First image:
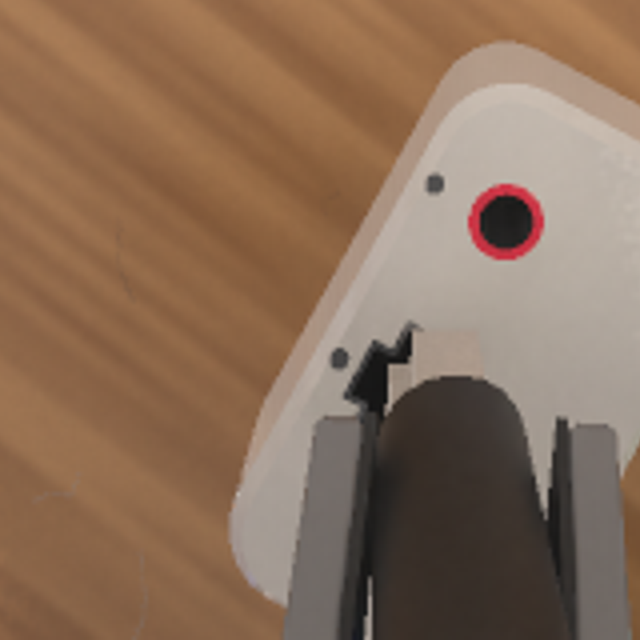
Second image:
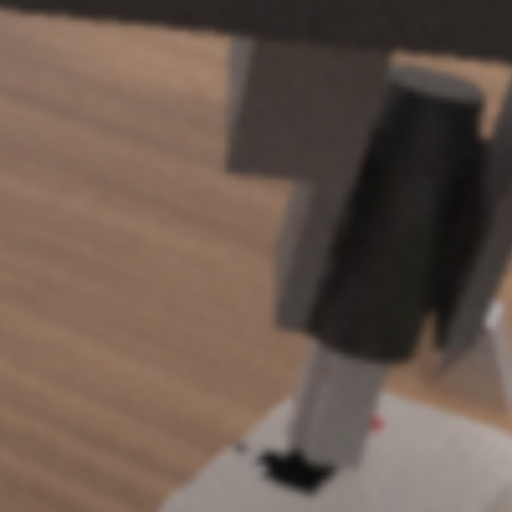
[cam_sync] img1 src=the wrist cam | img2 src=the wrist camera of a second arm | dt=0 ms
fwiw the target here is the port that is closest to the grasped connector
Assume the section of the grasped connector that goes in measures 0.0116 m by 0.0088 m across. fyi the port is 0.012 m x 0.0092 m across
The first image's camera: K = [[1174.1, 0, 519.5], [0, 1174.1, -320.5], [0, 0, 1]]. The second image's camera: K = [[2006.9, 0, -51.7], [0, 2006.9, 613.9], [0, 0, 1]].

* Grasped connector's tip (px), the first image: x=441, y=388
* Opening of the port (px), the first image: x=411, y=396
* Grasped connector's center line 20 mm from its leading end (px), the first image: x=453, y=510
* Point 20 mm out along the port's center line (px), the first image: x=402, y=531
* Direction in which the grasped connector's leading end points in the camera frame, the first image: [-0.12, 0.08, 0.99]
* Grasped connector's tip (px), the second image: x=327, y=448
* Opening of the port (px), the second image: x=301, y=469
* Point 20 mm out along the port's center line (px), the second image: x=334, y=325
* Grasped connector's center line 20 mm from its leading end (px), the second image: x=370, y=302
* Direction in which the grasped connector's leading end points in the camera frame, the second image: [-0.18, 0.87, 0.46]
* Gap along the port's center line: 2.4 mm
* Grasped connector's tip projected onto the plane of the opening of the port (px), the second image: x=323, y=465
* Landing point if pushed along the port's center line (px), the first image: x=442, y=375
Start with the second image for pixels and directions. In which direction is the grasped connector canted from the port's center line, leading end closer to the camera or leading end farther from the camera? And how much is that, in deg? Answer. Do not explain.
4 deg closer
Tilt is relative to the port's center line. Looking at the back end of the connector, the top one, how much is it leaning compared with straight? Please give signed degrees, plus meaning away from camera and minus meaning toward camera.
+4°
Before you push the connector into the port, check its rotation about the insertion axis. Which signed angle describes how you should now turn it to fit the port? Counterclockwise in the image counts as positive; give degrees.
-27°
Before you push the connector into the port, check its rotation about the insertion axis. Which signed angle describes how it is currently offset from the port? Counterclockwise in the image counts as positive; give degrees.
+27°
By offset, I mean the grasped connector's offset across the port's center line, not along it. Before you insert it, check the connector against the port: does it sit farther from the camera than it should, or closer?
Farther
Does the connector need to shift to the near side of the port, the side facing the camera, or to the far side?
near
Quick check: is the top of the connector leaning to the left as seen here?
No.
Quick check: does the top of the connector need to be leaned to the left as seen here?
Yes.
